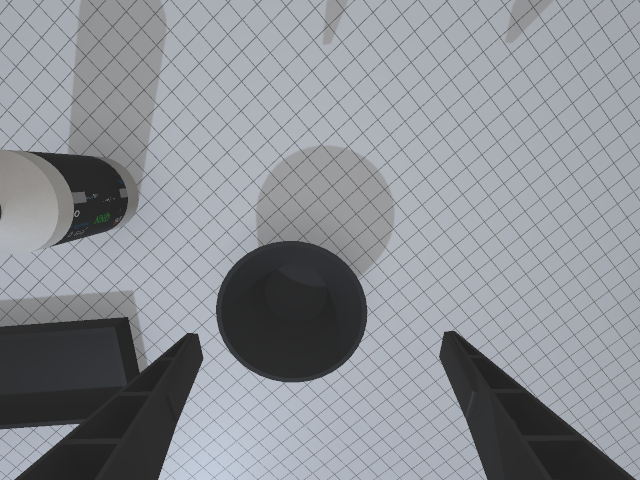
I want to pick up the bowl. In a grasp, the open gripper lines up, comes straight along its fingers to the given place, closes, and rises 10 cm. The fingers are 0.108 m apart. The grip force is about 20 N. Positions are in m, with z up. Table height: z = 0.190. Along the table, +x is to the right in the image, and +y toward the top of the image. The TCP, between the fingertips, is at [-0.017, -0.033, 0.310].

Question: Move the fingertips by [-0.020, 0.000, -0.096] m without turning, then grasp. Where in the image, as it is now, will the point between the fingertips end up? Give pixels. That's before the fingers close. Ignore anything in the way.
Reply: [292, 278]

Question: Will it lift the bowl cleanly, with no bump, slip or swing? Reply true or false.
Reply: true
